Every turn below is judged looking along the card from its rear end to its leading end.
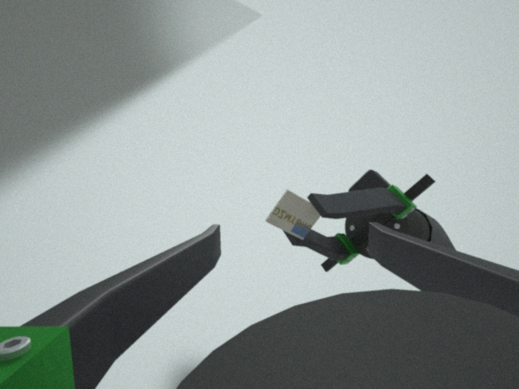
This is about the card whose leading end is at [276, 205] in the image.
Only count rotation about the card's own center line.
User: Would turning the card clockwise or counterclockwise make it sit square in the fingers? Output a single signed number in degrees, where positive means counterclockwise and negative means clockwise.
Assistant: 14
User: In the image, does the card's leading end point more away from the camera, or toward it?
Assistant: Toward
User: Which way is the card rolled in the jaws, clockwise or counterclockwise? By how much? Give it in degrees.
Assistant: Clockwise, 14°
